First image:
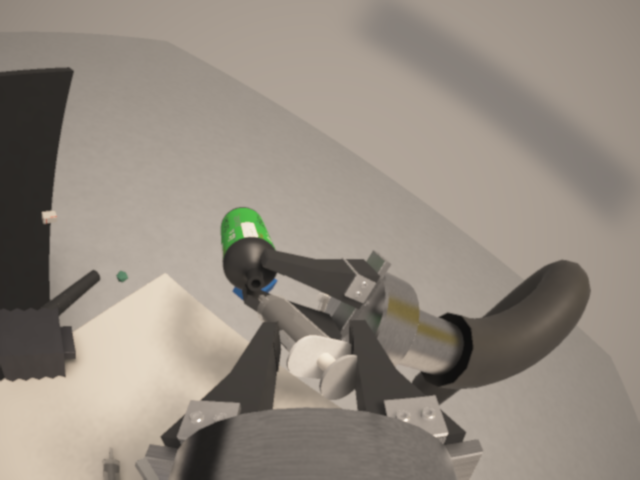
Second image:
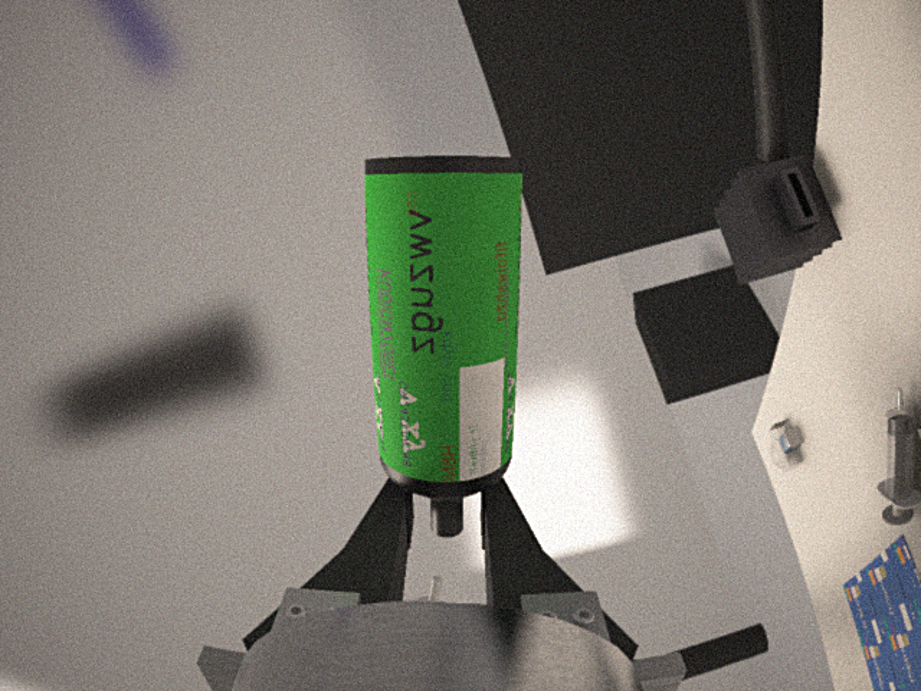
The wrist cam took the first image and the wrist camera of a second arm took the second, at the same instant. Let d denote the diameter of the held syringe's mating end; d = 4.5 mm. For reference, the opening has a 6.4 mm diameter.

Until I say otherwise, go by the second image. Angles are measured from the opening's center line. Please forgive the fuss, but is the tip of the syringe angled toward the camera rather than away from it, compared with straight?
No
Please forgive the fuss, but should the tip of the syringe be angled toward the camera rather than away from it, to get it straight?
Yes
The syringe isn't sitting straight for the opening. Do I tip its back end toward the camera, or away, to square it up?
Away
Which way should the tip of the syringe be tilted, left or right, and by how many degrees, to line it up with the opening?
Left, 9.7 degrees
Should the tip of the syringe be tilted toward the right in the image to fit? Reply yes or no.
no
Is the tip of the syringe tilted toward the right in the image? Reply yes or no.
yes
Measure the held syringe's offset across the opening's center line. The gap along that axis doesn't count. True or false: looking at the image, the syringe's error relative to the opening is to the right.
False
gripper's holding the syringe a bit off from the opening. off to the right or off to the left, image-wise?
to the left
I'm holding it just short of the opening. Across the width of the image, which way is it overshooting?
To the left.
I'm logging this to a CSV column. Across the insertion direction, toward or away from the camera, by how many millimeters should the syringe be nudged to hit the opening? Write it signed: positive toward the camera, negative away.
2
